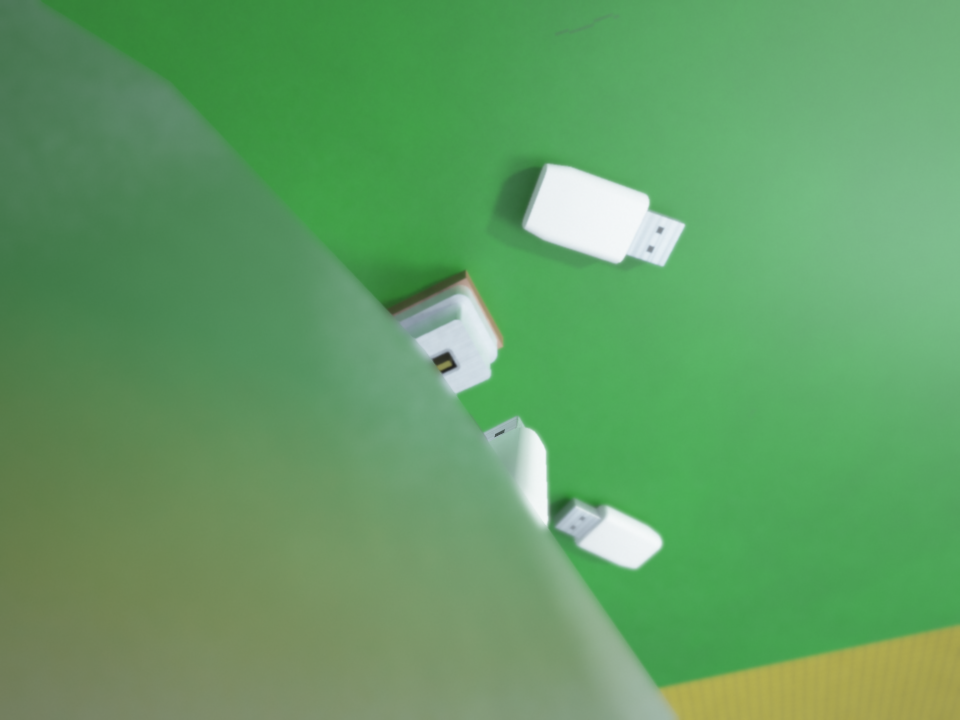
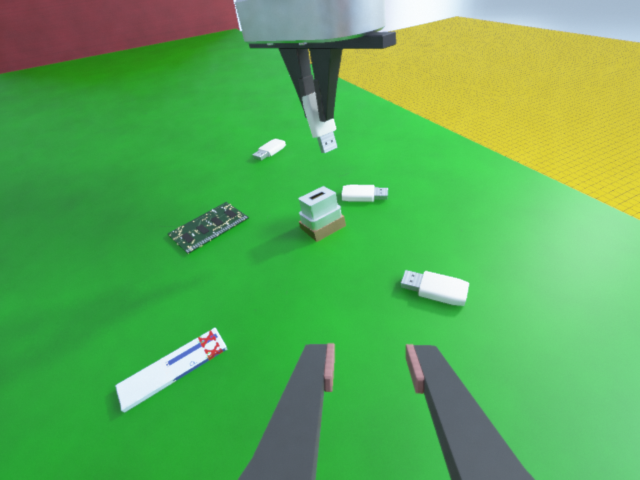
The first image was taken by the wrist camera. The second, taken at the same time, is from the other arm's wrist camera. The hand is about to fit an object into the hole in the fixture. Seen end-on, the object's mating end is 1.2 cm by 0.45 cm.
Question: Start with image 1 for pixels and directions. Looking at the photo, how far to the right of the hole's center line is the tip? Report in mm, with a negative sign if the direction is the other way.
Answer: +15
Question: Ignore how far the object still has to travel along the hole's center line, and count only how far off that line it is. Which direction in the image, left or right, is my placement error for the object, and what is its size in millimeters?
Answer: Right, 15 mm
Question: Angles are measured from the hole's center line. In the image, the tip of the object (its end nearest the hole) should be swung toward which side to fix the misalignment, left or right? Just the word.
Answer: left
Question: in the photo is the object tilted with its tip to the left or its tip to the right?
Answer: right
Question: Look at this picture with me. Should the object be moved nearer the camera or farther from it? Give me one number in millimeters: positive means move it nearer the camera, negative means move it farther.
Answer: -3 mm
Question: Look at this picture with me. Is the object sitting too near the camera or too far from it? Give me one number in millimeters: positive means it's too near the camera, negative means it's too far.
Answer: +3 mm
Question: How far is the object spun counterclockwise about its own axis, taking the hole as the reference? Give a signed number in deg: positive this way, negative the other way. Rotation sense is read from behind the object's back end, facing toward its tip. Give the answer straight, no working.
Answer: +4
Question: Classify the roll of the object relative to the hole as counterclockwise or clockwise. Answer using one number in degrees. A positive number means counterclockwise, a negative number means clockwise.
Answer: +4
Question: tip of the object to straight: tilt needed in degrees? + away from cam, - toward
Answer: -13°
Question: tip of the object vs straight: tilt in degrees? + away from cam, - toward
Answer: +13°
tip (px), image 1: (495, 439)
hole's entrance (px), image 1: (431, 369)
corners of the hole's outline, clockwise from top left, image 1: (403, 371), (448, 350), (458, 366), (413, 387)
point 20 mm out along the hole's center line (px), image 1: (422, 410)
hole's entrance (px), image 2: (317, 195)
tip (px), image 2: (329, 150)
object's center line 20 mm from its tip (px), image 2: (321, 122)
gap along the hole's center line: 33 mm
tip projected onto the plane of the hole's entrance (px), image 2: (335, 190)
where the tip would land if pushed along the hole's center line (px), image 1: (491, 363)
